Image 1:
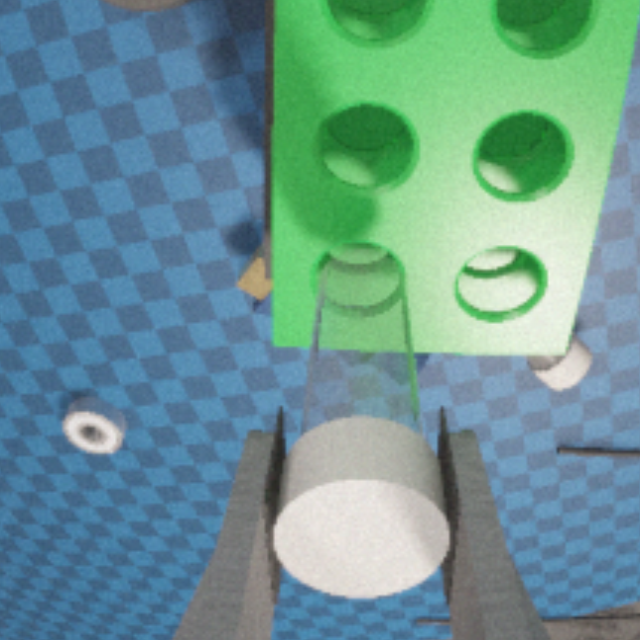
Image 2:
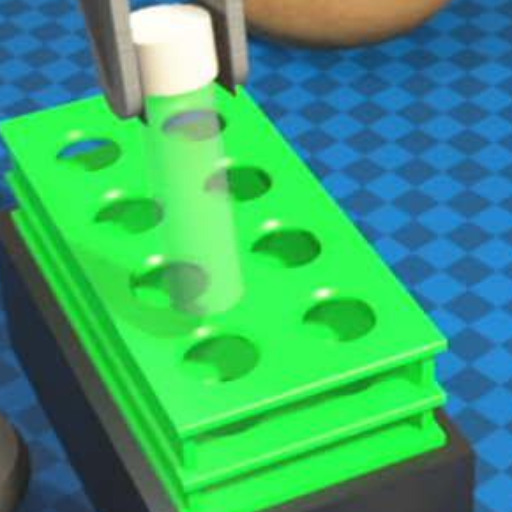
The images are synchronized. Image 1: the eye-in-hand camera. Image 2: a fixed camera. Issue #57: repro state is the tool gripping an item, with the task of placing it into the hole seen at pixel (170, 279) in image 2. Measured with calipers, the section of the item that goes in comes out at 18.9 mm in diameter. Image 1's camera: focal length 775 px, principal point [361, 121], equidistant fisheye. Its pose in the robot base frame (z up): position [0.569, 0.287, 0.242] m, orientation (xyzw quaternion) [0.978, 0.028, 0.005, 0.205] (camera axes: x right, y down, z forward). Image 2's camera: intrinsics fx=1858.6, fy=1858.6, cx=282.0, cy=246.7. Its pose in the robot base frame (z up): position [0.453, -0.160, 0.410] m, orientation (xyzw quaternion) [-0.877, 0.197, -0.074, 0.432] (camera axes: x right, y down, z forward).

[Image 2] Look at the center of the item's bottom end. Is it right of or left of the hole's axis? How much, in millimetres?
8.9 mm right

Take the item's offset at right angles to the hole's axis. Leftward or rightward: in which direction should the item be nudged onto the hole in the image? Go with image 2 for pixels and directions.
Leftward

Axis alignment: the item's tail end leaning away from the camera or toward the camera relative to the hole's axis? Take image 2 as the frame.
away

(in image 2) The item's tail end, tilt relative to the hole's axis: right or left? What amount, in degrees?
3 deg left

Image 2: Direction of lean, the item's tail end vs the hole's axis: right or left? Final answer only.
left

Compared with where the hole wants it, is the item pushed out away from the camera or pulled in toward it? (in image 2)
Pulled in

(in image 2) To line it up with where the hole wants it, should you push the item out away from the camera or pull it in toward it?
Push out
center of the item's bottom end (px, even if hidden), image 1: [361, 287]
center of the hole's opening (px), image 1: [366, 150]
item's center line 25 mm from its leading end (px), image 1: [361, 346]
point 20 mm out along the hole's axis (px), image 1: [367, 195]
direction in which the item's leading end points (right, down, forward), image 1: [0.00, -0.24, 0.97]
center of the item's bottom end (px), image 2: [206, 298]
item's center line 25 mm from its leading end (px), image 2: [192, 213]
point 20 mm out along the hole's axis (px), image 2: [164, 220]
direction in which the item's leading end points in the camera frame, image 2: [0.12, 0.86, 0.49]
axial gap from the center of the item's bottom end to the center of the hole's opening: 12.7 mm
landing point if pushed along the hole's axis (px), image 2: [209, 336]
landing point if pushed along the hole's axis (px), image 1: [361, 254]
